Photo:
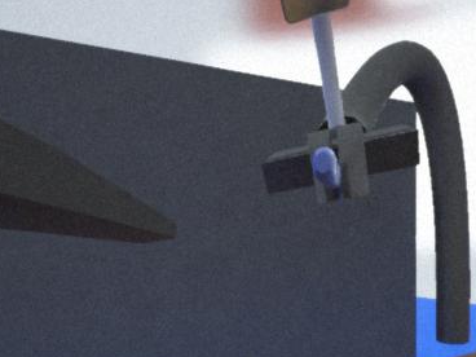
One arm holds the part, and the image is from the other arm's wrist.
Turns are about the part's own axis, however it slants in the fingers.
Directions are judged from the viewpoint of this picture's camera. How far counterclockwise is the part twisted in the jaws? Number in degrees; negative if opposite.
-12

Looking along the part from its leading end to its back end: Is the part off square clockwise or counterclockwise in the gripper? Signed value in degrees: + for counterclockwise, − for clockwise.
-12

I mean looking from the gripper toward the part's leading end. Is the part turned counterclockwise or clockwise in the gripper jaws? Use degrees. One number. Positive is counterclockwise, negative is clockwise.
12
